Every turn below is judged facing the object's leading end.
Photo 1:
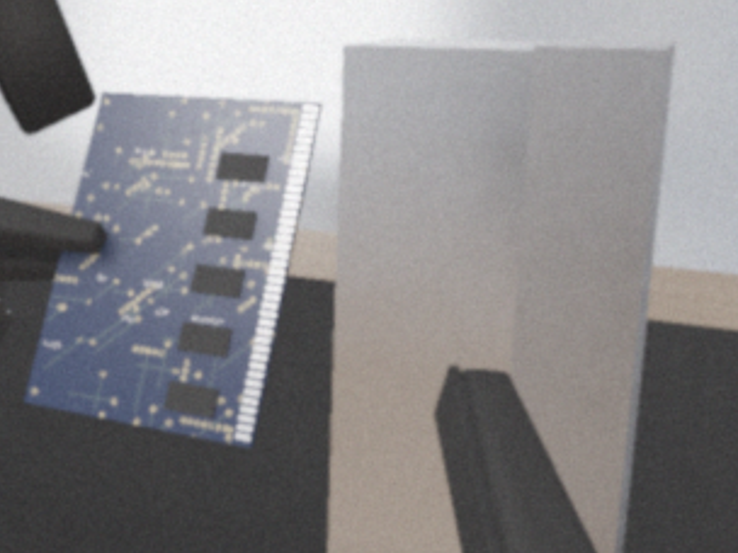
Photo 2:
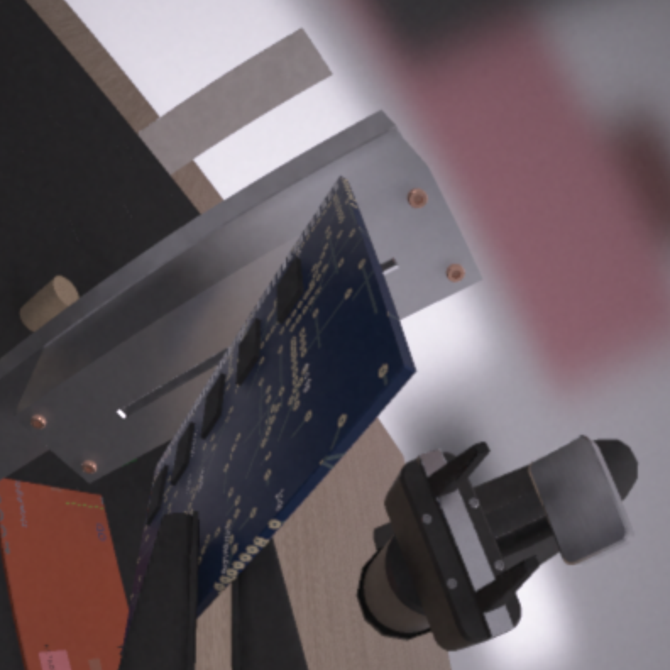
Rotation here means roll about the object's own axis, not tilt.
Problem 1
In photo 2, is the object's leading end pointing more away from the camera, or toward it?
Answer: away
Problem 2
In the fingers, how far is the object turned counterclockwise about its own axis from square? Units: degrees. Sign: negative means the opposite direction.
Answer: 25
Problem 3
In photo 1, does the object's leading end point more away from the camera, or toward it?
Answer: toward
